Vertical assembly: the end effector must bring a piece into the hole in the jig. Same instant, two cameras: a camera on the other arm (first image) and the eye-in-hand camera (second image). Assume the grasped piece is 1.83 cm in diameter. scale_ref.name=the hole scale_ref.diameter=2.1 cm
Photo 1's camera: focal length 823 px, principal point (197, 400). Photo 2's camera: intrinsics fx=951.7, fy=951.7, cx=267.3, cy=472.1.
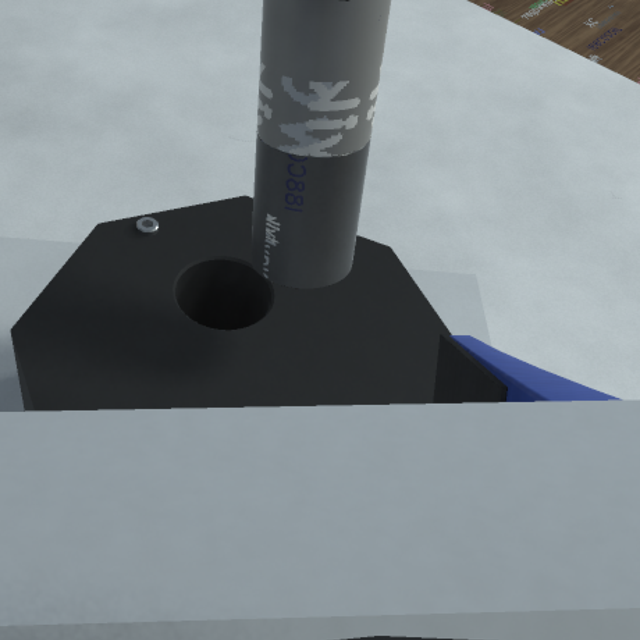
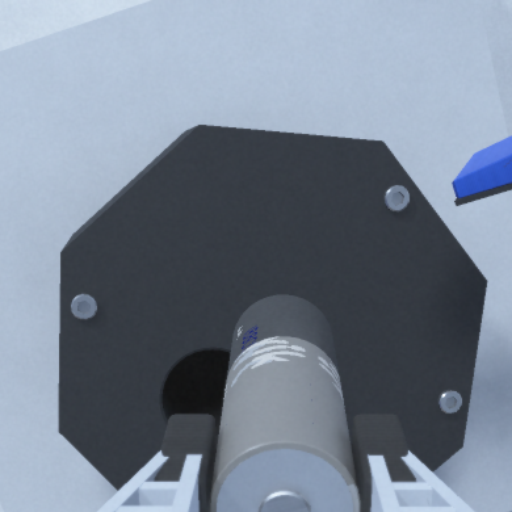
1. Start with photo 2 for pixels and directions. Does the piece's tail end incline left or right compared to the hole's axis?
Left
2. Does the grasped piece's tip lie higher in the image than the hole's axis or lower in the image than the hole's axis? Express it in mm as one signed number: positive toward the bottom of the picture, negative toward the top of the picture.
-16.3
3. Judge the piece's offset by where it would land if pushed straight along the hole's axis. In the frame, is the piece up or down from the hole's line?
It's up from the line in the frame.
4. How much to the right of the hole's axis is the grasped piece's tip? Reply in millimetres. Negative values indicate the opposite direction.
10.9
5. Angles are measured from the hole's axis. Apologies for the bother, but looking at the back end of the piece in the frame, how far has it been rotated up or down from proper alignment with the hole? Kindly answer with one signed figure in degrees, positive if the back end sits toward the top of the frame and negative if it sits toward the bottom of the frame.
-7°
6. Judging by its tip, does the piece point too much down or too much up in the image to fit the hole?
up
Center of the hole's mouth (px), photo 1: (223, 291)
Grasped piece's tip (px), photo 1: (301, 261)
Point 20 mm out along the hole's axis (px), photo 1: (233, 220)
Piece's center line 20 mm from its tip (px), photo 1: (311, 158)
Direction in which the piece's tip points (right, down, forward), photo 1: [0.00, 0.73, 0.68]
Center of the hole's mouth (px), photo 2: (212, 399)
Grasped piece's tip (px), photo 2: (282, 343)
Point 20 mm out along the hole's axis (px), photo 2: (221, 424)
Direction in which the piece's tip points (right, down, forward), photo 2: [0.01, -0.43, 0.90]
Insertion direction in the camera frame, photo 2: [-0.14, -0.31, 0.94]
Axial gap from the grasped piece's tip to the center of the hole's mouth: 25.3 mm
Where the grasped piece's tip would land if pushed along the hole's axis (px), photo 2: (263, 321)
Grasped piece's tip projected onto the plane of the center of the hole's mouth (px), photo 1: (280, 350)
